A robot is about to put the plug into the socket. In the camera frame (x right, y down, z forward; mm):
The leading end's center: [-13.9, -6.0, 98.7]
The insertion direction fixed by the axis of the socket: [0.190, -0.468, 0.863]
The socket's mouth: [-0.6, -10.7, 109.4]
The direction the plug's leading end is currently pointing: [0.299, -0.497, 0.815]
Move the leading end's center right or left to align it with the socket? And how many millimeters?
right, 10.9 mm
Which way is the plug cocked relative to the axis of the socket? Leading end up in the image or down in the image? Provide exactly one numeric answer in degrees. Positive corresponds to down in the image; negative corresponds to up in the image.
-3
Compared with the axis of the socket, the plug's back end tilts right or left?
left
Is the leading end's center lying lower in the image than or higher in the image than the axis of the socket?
higher
